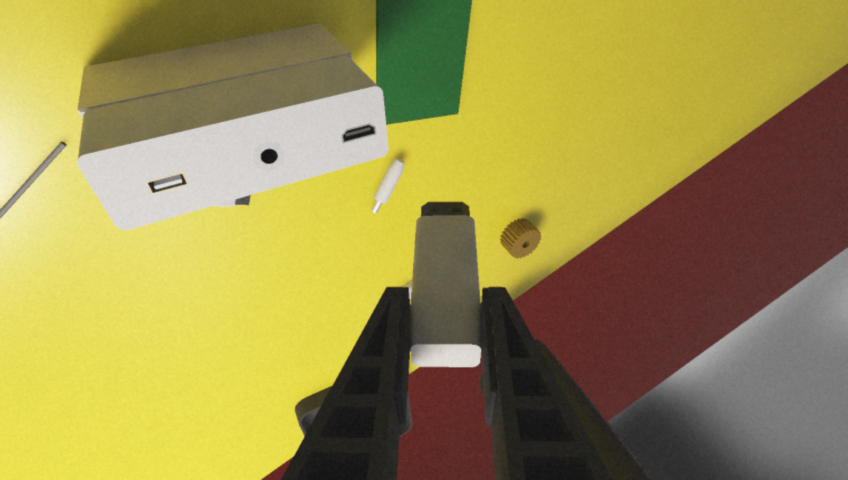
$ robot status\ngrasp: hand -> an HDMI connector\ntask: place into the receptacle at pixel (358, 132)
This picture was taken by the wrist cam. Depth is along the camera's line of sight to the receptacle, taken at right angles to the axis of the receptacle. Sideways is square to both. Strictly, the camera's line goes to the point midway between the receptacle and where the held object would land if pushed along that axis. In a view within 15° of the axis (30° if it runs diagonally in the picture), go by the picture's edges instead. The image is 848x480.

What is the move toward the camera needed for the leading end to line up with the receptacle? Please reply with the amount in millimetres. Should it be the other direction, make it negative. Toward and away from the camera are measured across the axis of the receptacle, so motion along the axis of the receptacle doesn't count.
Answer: -14
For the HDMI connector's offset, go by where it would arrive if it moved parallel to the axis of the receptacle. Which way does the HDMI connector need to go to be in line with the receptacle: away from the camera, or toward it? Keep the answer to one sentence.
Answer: It needs to go away from the camera.
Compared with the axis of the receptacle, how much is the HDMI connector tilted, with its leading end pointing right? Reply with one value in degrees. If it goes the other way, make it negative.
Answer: 25
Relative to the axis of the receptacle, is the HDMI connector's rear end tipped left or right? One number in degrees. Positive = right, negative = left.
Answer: -25
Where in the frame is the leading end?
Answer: x=445, y=206
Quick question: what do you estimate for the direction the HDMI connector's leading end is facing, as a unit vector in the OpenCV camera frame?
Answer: [0.03, -0.68, 0.73]
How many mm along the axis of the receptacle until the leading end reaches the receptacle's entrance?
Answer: 80 mm
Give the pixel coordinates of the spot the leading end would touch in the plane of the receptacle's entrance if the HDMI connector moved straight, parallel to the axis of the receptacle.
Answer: x=352, y=99
